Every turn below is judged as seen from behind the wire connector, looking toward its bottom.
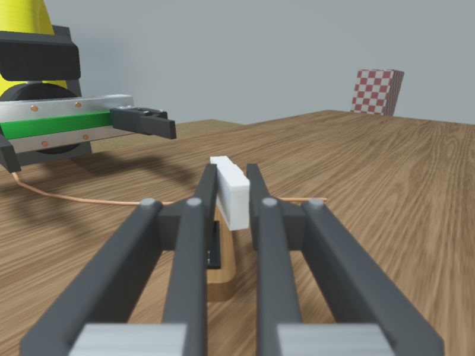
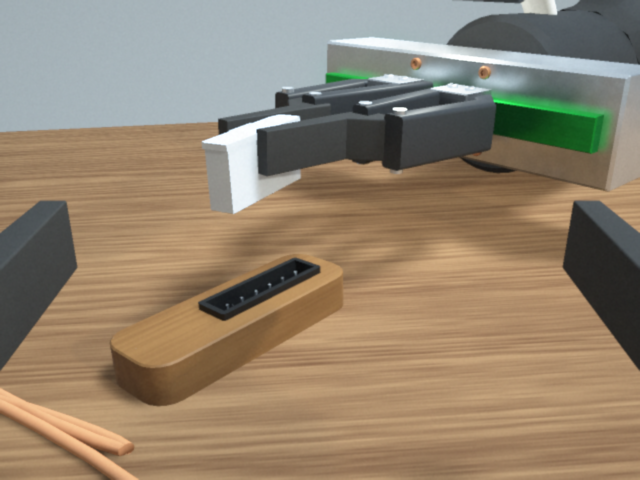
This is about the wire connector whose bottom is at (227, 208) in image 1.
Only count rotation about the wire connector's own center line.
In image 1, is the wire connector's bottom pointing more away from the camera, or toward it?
Away
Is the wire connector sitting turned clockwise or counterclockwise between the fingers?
Counterclockwise
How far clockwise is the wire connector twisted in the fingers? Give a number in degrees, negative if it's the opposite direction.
-16
